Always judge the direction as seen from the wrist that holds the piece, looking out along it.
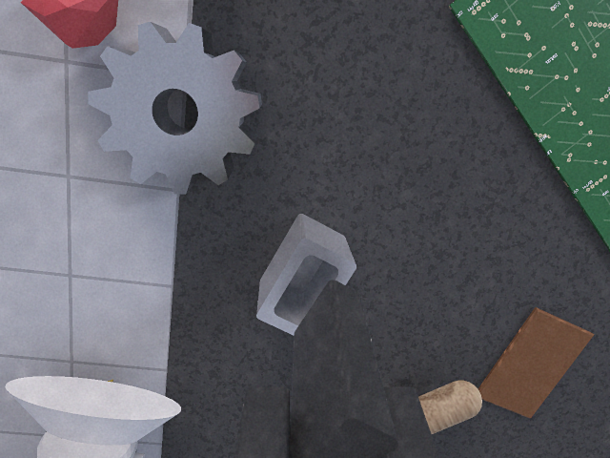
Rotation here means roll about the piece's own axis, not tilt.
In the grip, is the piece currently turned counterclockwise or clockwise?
Clockwise
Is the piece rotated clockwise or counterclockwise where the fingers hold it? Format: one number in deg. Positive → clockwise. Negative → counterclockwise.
+31
